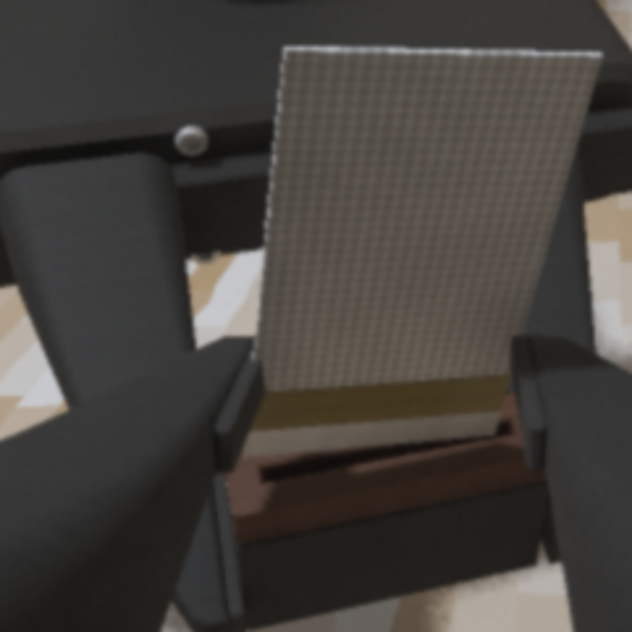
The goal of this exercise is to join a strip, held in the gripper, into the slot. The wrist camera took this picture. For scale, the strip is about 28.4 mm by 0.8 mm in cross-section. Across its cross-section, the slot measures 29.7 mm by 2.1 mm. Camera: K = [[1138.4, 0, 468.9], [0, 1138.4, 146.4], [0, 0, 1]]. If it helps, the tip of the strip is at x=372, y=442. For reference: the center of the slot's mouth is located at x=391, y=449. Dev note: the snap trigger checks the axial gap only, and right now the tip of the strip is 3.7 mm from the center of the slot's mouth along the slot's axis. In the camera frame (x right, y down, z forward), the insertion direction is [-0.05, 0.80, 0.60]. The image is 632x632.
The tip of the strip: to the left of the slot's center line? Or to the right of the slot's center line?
Left
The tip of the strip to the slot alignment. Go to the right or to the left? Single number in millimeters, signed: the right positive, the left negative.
2
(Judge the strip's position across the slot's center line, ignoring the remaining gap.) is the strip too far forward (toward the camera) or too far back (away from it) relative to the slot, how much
too far forward, 2 mm
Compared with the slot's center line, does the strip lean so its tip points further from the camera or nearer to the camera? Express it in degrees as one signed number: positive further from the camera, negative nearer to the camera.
-2
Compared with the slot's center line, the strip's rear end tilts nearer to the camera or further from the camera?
Further
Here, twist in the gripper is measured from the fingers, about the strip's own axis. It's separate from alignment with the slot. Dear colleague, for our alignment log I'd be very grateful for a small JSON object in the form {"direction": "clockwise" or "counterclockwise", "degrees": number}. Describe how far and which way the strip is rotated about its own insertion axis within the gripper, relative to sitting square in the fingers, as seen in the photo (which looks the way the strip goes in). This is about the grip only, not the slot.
{"direction": "counterclockwise", "degrees": 14}
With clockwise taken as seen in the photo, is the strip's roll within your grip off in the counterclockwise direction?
Yes
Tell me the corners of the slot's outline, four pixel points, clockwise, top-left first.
x=259, y=467, x=511, y=419, x=516, y=432, x=262, y=482
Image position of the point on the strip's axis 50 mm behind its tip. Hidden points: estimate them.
x=447, y=63
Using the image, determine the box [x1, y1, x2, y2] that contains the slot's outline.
[259, 419, 516, 482]
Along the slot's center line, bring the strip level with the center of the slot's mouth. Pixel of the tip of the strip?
x=372, y=463
